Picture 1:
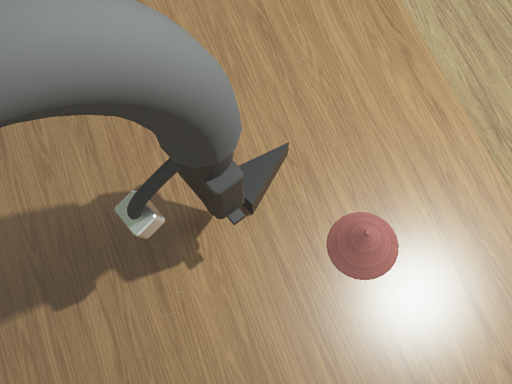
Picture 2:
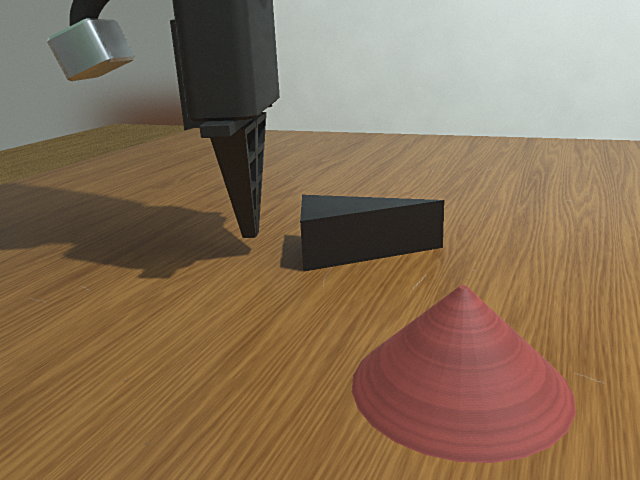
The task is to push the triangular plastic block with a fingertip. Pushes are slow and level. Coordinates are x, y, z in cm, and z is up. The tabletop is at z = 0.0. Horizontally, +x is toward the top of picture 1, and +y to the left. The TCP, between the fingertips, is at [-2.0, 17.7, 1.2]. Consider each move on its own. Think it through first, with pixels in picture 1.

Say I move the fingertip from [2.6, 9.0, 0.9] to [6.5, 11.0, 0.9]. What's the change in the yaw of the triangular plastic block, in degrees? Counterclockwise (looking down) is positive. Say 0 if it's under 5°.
Center of mass: [254, 178]
Path: [291, 174] to [273, 143]
Looking along the push, its line passes 4.1 cm right of the center of mass.
Pushing on the right turns it counterclockwise.
Answer: 30

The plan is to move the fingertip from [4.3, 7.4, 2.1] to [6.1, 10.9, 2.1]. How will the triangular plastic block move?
Center of mass: [254, 178]
Path: [305, 155] to [274, 140]
Looking along the push, its line passes 4.9 cm right of the center of mass.
Pushing on the right turns it counterclockwise.
Answer: It slides, and turns counterclockwise by about 25° (seen from above).

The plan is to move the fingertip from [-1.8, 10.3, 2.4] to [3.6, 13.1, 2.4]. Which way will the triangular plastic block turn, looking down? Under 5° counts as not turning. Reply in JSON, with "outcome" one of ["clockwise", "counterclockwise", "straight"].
Center of mass: [254, 178]
Path: [280, 204] to [254, 159]
Looking along the push, its line passes 0.9 cm right of the center of mass.
Pushing on the right turns it counterclockwise.
Answer: {"outcome": "counterclockwise"}

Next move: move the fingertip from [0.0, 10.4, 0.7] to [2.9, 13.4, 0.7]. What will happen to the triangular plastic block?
Center of mass: [254, 178]
Path: [279, 195] to [252, 172]
Looking along the push, its line passes 0.7 cm right of the center of mass.
Pushing on the right turns it counterclockwise.
Answer: It slides, and turns counterclockwise by about 35° (seen from above).

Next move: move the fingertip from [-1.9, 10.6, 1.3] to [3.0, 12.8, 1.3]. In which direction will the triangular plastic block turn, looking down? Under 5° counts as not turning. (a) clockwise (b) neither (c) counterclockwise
Center of mass: [254, 178]
Path: [278, 209] to [257, 169]
Looking along the push, its line passes 0.8 cm right of the center of mass.
Pushing on the right turns it counterclockwise.
Answer: c

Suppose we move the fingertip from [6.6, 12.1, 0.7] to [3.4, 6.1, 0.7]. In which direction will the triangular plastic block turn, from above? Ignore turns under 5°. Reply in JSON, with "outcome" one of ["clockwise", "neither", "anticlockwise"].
Center of mass: [254, 178]
Path: [263, 143] to [317, 168]
Looking along the push, its line passes 4.8 cm left of the center of mass.
Pushing on the left turns it clockwise.
Answer: {"outcome": "clockwise"}

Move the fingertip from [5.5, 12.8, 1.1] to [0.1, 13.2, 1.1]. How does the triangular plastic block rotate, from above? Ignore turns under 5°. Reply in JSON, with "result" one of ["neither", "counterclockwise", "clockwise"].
Center of mass: [254, 178]
Path: [257, 150] to [253, 193]
Looking along the push, its line passes 0.1 cm left of the center of mass.
The fingertip meets that side 32° from head-on, so it slides along it, and the force ends up left of the center of mass.
That turns it clockwise.
Answer: {"result": "clockwise"}

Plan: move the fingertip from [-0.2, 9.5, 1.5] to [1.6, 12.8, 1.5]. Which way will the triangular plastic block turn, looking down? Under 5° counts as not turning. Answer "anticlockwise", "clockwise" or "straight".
Center of mass: [254, 178]
Path: [287, 194] to [257, 179]
The line of the push goes through the center of mass.
That leaves almost no lever to turn it.
Answer: straight
